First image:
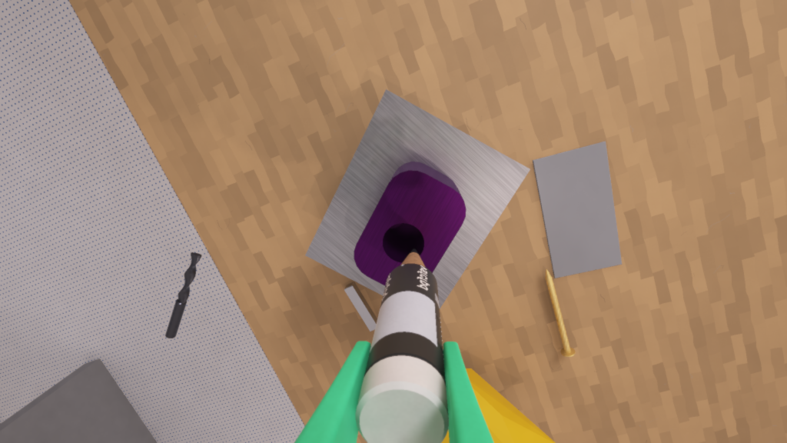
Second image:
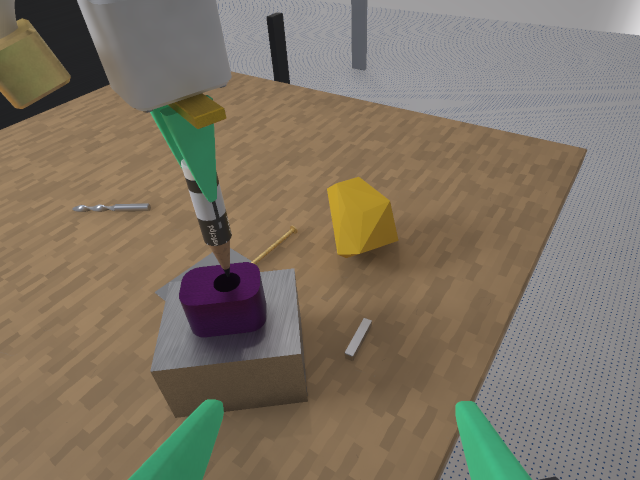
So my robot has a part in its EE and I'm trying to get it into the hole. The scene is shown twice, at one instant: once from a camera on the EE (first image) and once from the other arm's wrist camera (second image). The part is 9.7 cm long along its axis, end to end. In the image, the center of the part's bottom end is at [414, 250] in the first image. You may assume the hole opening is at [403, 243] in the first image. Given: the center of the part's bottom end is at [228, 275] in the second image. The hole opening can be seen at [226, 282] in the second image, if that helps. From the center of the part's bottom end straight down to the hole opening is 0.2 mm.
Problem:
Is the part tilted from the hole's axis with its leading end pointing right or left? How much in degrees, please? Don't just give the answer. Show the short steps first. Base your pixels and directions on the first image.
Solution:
Leading end at [414, 250]
50 mm back along its center line: [410, 305]
If it were straight, that would be at [410, 305]
The difference has a component of 0.0 px left
At about 3.05 px/mm, that's 0.0 / 3.05 = 0.0 mm
Its back end leans asin(0.0 / 50) = 0° that way
Answer: 0°

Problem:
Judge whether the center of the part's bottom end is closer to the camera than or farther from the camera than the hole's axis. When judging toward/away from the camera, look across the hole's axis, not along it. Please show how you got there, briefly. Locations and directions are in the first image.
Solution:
The first image: leading end at [414, 250], hole at [403, 243]
The second image: leading end at [228, 275], hole at [226, 282]
Let g be the gap along the axis, d the offset away from the first image's camera, and s the offset to the right in the first image
s ≈ 5.4 mm
In the first image it looks 2.6 mm out along the axis: 0.34 g + 0.94 d - 0.05 s = 2.6
In the second image it looks 4.1 mm out along the axis: 0.72 g + 0.1 d + 0.69 s = 4.1
Solving: g = 0.1 mm, d = 3.0 mm
Answer: Farther

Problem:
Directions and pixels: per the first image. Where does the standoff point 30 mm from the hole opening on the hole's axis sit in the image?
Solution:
[398, 269]

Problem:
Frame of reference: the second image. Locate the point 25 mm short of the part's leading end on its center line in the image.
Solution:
[221, 250]

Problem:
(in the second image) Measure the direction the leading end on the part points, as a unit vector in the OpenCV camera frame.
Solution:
[0.06, 0.76, 0.65]

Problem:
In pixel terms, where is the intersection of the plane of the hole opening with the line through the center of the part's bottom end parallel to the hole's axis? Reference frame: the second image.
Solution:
[228, 275]

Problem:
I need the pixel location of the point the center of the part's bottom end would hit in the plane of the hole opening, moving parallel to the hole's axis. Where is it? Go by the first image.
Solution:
[414, 250]
